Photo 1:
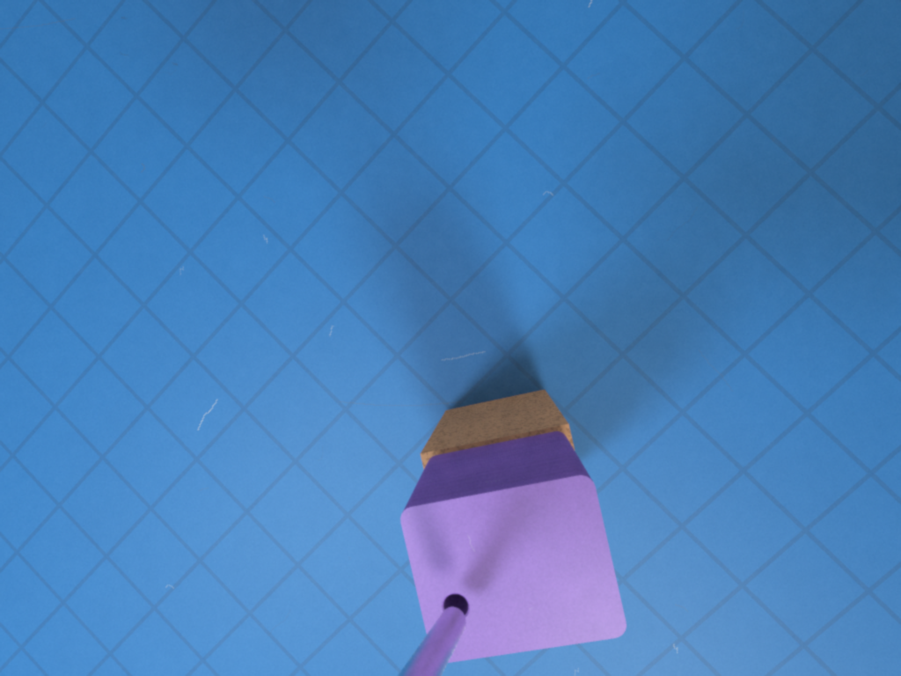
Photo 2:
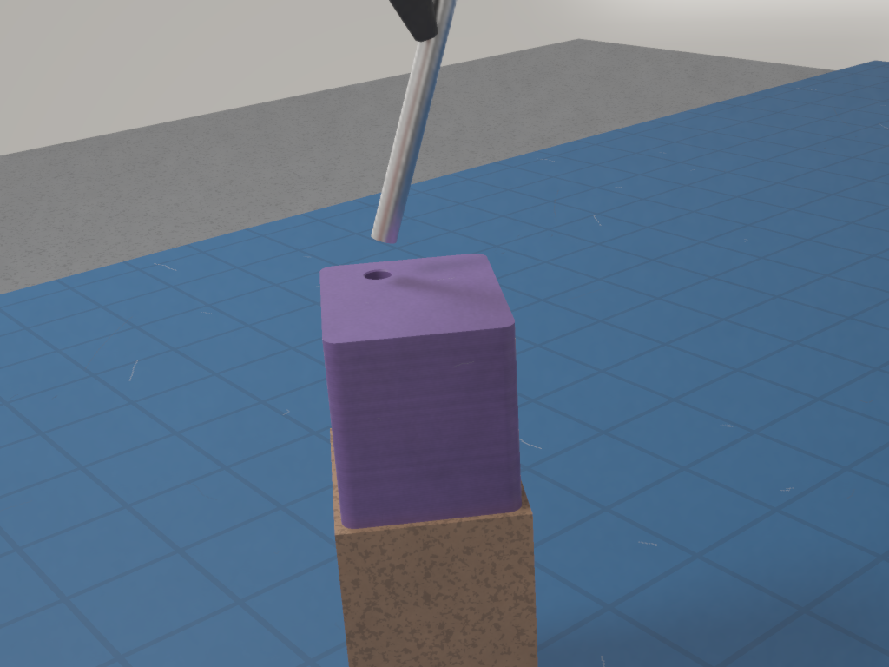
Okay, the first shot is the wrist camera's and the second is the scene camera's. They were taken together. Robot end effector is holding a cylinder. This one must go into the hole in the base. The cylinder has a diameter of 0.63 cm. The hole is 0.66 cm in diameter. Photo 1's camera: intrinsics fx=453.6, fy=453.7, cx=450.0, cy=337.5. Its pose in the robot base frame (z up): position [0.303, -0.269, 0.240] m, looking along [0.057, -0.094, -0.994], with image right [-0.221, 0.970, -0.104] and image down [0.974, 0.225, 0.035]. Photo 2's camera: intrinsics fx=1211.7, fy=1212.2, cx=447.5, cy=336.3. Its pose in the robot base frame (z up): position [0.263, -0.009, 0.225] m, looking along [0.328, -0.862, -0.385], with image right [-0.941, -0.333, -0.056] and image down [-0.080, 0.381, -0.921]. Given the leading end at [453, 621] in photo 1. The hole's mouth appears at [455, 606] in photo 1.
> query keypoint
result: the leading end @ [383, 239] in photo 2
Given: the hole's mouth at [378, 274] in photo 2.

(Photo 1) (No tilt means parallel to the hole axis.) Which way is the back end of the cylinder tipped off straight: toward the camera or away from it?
The back end is tipped toward the camera.

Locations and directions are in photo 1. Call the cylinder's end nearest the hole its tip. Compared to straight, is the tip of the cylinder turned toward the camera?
No

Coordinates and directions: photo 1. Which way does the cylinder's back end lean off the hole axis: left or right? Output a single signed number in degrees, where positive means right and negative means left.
-8

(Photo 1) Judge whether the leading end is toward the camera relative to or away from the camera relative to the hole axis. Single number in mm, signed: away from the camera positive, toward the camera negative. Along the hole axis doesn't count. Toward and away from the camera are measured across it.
-2.1
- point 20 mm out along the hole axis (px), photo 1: [447, 665]
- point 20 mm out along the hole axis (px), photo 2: [371, 194]
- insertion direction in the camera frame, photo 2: [0.06, 0.92, 0.39]
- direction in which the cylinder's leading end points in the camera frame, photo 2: [-0.25, 0.92, 0.31]
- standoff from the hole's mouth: 9.0 mm
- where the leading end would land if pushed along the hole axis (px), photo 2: [386, 274]
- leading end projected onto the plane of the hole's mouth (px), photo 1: [456, 598]
